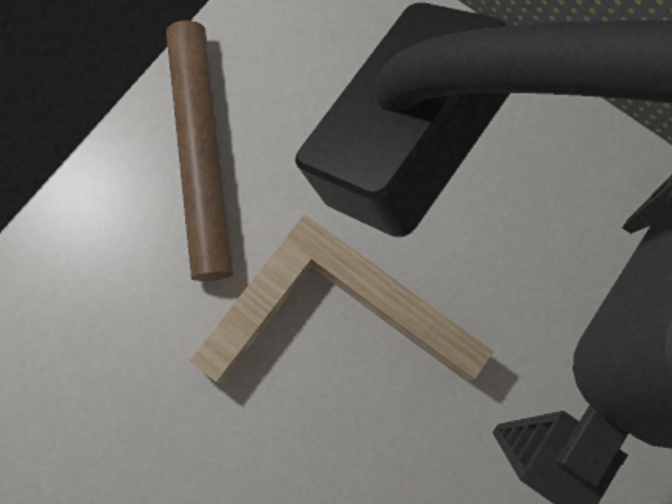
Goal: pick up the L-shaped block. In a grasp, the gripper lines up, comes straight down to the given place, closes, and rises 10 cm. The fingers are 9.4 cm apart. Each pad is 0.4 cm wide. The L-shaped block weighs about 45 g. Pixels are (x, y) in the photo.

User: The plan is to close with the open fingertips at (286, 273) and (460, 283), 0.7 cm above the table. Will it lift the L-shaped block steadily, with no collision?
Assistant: No
